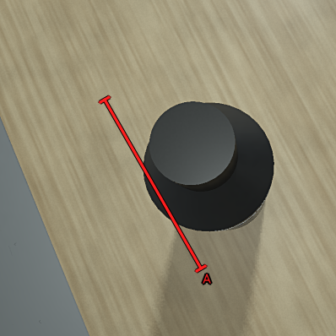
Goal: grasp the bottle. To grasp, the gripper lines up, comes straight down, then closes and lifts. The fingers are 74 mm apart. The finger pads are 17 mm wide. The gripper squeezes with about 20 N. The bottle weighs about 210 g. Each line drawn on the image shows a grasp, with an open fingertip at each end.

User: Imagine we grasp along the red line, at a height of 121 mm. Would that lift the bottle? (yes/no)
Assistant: no
